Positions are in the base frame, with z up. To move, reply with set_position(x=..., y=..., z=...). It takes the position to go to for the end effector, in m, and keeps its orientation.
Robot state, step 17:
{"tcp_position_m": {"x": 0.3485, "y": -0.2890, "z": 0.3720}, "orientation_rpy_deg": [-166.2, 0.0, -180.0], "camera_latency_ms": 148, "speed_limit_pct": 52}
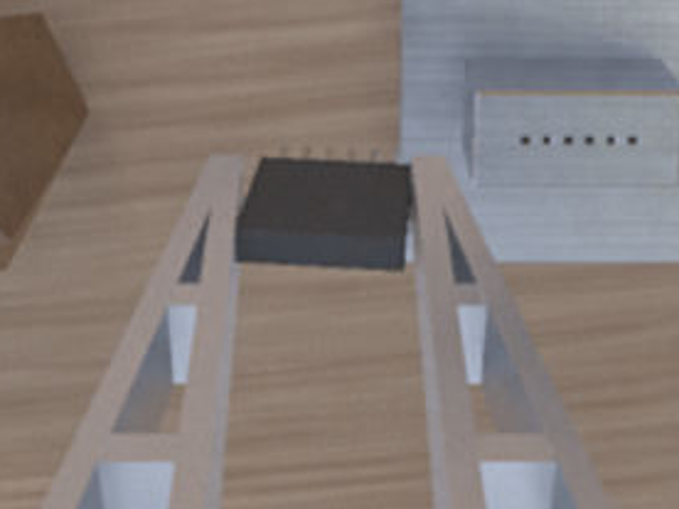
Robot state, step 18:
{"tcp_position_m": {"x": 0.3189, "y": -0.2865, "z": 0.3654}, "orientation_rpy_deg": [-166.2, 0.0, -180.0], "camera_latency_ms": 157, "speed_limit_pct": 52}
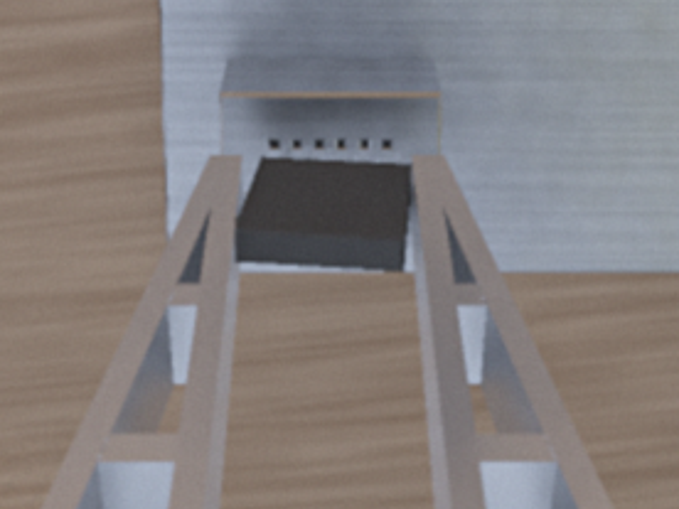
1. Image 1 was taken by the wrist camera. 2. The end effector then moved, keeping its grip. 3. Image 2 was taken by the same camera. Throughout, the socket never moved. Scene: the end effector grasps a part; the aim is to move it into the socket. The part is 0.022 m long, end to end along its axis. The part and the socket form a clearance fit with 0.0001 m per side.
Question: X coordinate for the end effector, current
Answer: 0.3189 m

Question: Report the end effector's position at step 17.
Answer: {"x": 0.3485, "y": -0.2890, "z": 0.3720}
